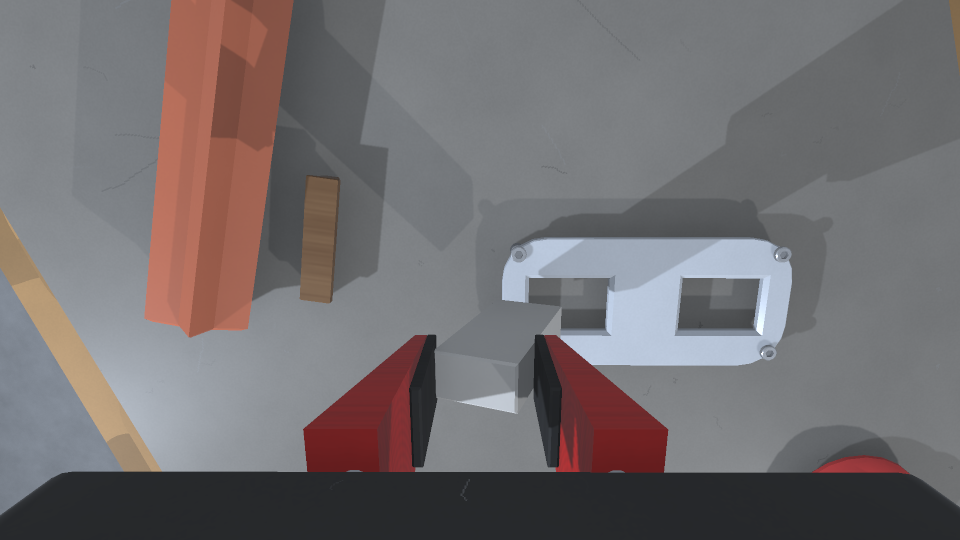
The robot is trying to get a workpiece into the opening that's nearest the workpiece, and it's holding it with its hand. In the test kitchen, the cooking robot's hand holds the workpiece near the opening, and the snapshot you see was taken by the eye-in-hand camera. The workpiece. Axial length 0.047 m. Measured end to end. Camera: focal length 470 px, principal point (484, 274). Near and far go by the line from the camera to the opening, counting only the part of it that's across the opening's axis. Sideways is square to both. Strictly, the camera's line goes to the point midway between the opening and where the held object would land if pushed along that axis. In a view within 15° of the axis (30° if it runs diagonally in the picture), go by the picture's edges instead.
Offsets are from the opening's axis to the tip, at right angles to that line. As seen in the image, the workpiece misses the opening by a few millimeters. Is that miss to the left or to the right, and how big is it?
To the left, 15 mm
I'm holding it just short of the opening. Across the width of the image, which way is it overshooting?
To the left.
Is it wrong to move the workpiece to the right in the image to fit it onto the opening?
No
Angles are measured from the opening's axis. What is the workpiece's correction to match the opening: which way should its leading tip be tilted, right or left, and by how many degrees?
Left, 19.8 degrees
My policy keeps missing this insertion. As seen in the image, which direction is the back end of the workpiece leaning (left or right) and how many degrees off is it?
Left, 19.8 degrees
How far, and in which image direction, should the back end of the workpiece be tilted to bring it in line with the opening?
19.8° to the right
